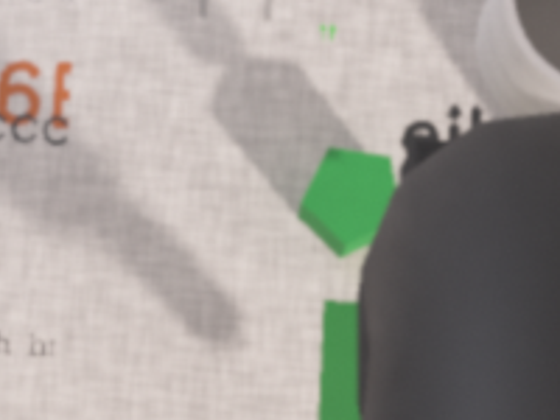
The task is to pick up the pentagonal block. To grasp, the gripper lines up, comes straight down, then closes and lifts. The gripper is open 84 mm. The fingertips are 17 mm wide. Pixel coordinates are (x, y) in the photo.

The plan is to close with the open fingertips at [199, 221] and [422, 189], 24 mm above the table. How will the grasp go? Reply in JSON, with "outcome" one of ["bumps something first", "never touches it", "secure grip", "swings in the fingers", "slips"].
{"outcome": "secure grip"}
